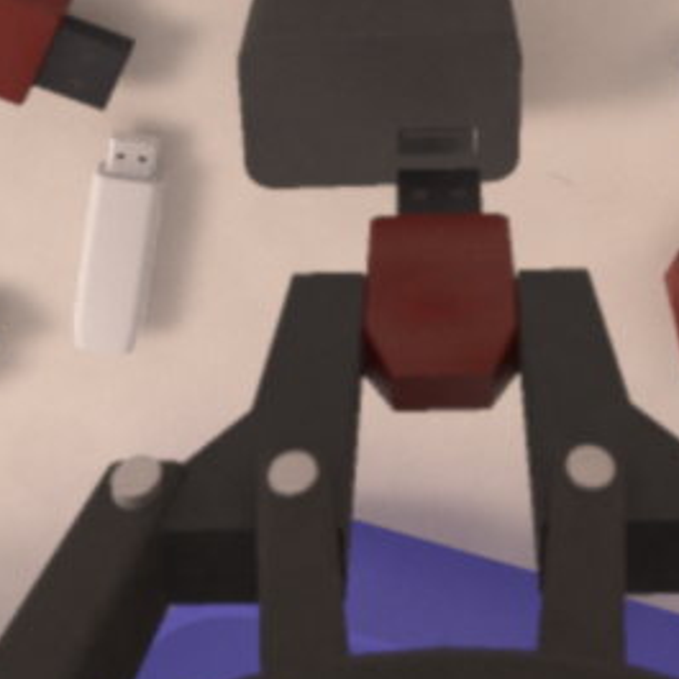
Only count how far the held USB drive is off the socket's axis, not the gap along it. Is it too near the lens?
Yes
